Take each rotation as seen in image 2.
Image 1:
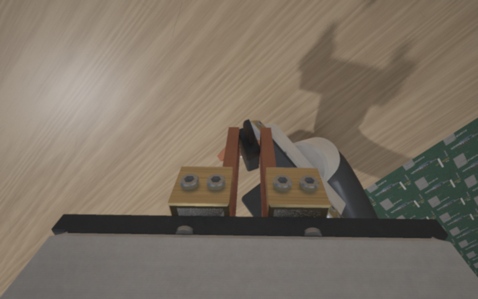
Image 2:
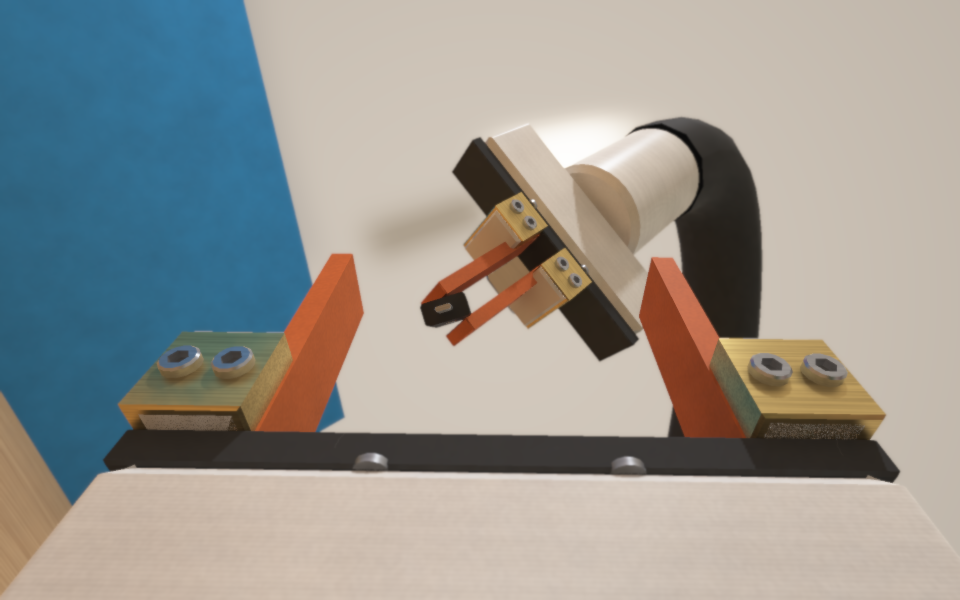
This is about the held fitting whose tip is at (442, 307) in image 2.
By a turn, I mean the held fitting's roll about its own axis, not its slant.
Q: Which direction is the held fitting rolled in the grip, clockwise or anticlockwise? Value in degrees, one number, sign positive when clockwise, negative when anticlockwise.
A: 20

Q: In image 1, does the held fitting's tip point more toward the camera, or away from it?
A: Away

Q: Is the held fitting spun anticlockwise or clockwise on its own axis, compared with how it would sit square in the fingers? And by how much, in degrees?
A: Clockwise, 20 degrees
